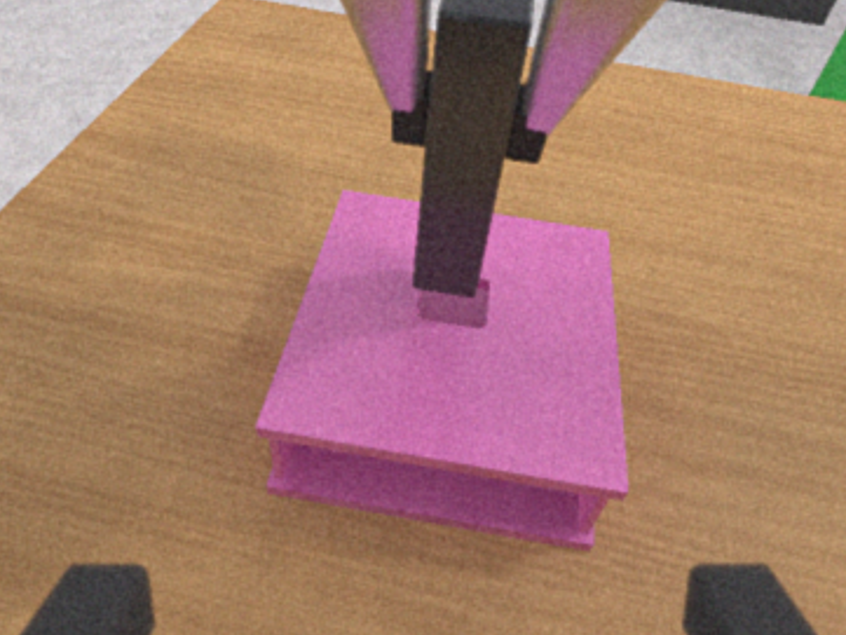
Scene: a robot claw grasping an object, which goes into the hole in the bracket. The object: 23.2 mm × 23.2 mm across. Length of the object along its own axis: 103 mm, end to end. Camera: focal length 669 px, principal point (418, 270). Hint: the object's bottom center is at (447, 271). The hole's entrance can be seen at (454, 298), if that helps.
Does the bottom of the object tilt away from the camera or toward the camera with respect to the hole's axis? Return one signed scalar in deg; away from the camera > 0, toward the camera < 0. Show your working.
If it were straight, the object would be seen about 45° from end-on
It's seen about 42° from end-on
Its top leans 45 - 42 = 3° toward the camera, so its bottom points away from the camera
Answer: +3

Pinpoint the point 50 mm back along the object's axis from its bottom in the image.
(463, 163)

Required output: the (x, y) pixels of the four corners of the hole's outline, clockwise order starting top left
(425, 269), (490, 279), (485, 329), (416, 317)

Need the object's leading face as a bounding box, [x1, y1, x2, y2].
[414, 246, 478, 297]

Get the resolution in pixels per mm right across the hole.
2.7

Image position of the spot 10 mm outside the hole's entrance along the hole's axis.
(457, 279)

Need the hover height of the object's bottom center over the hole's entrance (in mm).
11.3 mm

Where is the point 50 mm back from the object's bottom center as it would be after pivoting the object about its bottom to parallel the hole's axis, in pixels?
(464, 158)

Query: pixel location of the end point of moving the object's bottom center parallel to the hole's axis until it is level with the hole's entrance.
(443, 292)

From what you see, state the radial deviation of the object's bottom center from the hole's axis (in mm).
4.6 mm
